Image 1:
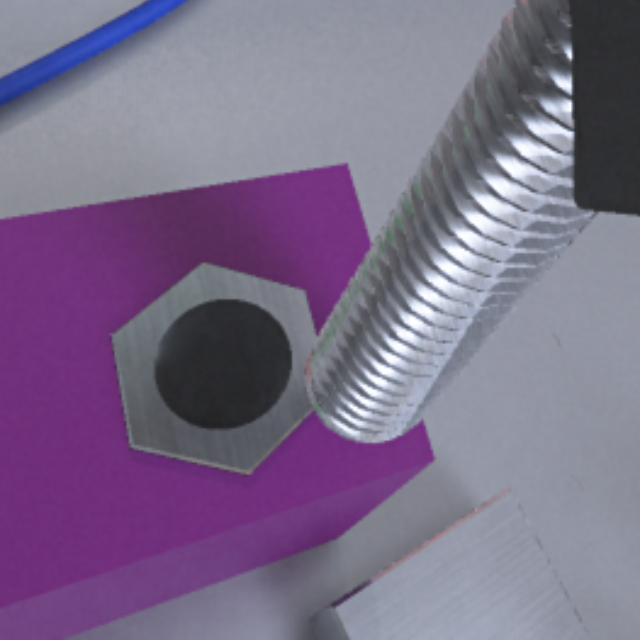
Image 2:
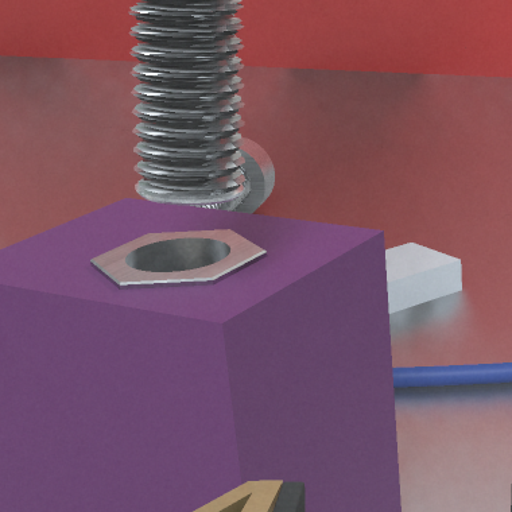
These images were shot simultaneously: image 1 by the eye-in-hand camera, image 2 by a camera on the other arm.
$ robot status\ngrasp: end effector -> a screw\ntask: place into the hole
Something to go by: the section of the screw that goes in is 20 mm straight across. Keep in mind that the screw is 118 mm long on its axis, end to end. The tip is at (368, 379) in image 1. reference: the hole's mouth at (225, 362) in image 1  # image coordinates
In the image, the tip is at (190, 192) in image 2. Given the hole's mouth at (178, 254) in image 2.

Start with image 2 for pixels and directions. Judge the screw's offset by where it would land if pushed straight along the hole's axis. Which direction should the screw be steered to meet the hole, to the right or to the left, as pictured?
It should be steered to the left.

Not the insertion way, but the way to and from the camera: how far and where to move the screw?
20.1 mm farther from the camera

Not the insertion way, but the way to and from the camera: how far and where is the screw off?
20.1 mm too close to the camera

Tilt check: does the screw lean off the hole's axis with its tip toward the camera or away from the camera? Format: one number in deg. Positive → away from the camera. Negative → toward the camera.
-1

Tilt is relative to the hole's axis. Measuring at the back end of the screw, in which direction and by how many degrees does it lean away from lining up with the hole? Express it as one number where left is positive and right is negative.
-6°

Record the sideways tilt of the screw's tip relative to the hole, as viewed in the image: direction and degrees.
Left, 6°

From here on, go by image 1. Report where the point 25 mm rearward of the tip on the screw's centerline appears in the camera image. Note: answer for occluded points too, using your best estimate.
(421, 305)

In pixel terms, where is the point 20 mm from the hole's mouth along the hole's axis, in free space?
(244, 319)

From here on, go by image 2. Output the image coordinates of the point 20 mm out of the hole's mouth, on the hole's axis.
(165, 156)

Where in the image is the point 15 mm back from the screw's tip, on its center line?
(188, 109)

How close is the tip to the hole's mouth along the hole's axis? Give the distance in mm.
17.8 mm

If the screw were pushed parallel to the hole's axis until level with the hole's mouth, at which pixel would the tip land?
(202, 285)

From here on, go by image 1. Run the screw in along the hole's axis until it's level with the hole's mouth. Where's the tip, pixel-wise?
(342, 411)

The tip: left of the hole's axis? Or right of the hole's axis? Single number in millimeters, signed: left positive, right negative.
-19.7

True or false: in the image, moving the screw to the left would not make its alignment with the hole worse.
True

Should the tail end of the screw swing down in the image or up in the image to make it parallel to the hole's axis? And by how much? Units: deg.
6° down

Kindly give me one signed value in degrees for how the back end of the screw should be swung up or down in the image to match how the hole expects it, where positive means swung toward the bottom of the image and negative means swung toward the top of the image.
+6°
